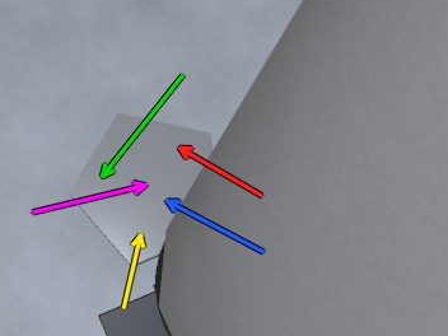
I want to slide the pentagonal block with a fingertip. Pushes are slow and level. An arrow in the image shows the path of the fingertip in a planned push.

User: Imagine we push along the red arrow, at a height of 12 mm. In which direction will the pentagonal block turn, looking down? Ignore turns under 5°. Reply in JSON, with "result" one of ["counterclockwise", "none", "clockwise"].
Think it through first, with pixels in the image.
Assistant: The push goes from (260, 195) to (180, 148).
In the image, it goes mostly left.
The center of mass is at (149, 188).
The push's line passes above the center of mass.
Pushing left, above the center of mass, turns it counterclockwise.
Answer: {"result": "counterclockwise"}
